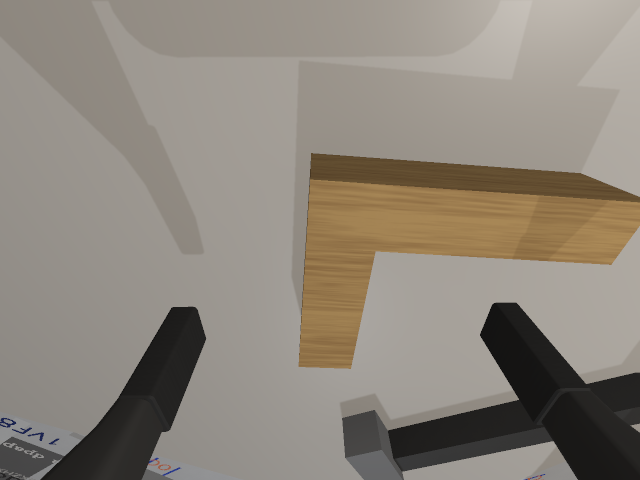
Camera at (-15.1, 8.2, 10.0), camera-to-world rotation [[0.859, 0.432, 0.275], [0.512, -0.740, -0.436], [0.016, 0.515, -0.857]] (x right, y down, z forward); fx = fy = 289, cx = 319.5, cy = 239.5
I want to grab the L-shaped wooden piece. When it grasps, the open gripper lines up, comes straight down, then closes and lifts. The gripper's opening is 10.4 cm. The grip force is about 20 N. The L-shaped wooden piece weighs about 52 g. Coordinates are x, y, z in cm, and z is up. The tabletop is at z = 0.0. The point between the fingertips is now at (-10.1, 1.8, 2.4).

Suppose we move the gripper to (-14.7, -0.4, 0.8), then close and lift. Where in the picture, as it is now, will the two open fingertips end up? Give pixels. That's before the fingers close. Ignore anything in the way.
(86, 285) and (345, 282)

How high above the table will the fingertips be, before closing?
0.8 cm

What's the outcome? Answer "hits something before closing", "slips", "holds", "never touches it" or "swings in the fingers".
hits something before closing
